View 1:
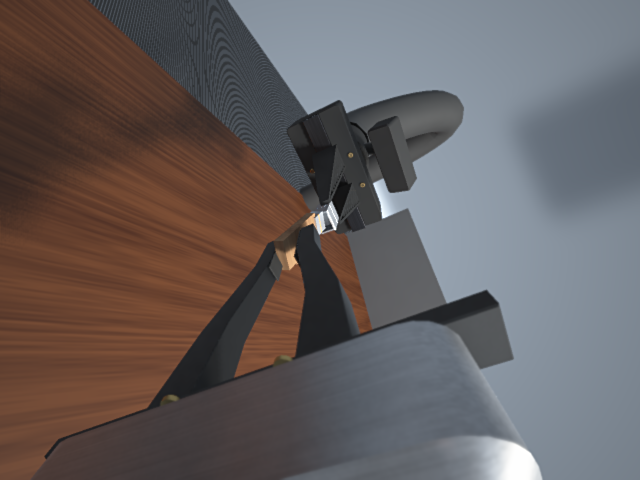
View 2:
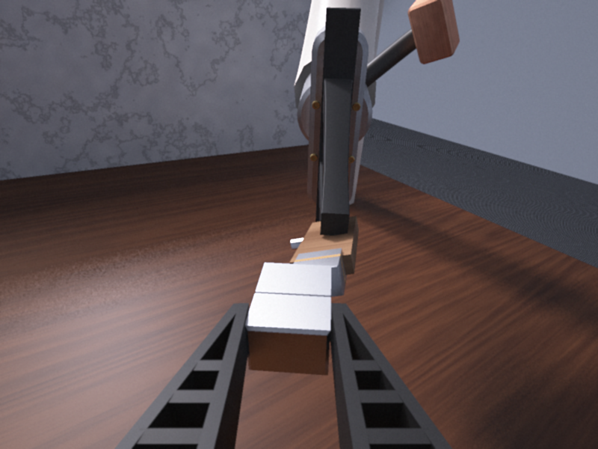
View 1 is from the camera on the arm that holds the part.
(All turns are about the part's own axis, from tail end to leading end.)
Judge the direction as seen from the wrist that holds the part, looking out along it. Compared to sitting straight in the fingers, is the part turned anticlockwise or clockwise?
Clockwise
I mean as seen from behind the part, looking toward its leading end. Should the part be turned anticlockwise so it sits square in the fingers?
Yes
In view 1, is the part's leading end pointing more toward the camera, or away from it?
Away
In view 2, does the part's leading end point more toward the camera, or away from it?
Toward
